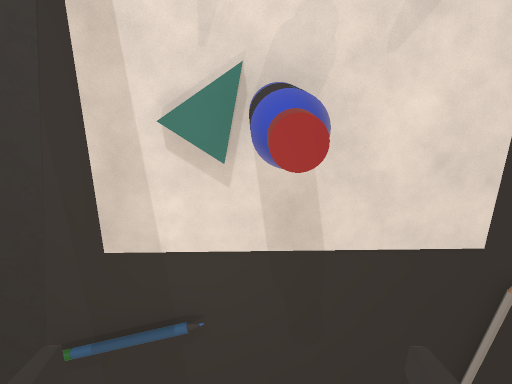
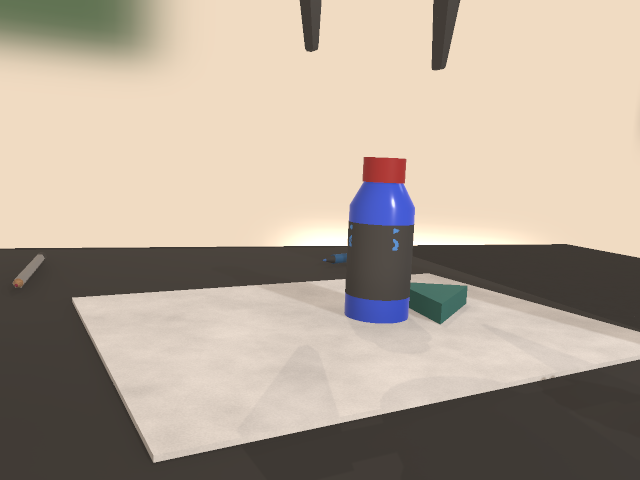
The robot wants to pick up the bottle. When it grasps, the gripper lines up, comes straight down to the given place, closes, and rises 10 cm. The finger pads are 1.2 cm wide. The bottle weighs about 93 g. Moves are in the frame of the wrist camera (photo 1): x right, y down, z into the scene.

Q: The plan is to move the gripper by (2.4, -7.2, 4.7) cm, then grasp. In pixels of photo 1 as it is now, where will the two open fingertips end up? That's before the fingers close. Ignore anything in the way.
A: (175, 144) and (416, 150)

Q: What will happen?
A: The fingers miss it, and close on air.

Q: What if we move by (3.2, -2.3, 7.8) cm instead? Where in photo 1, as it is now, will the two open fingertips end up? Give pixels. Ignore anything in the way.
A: (203, 245) and (405, 247)

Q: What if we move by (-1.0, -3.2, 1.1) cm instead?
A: (52, 248) and (366, 251)

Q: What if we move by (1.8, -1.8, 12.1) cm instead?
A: (191, 243) and (356, 245)

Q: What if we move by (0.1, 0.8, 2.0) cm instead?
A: (95, 354) and (387, 354)

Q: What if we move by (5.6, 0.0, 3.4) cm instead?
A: (246, 319) and (507, 320)

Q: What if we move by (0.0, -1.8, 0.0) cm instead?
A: (63, 300) and (407, 302)
